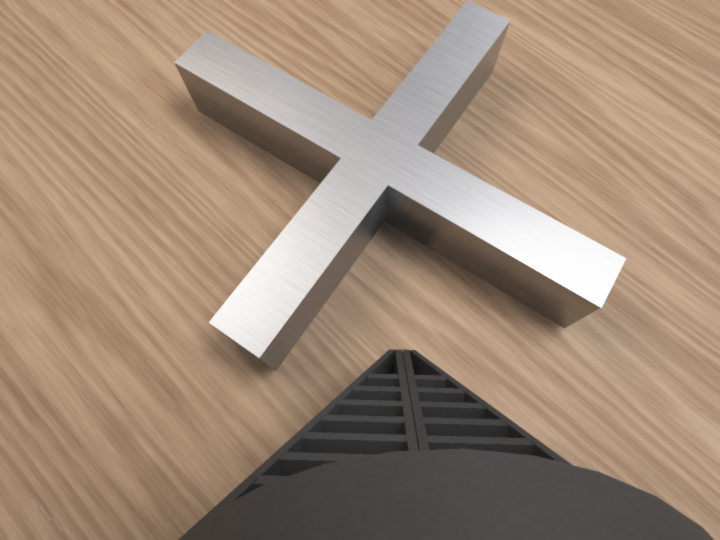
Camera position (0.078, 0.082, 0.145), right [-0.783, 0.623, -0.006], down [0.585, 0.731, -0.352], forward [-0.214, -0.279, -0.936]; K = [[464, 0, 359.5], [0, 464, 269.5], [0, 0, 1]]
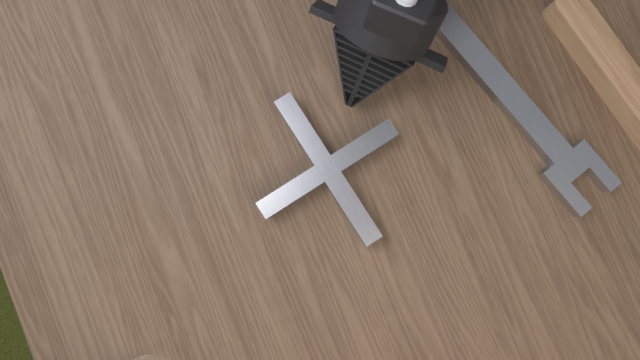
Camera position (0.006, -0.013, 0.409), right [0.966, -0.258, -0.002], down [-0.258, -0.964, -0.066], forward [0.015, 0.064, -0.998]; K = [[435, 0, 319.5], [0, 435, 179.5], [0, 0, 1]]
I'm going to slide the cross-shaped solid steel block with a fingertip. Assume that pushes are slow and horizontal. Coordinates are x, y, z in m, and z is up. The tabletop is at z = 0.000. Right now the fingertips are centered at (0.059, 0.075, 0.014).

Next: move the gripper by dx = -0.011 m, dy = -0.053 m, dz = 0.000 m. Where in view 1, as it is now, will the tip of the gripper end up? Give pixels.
(318, 219)

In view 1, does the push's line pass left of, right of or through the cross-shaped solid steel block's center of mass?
Left of it

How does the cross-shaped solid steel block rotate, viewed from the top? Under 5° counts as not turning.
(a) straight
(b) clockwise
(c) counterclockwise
b
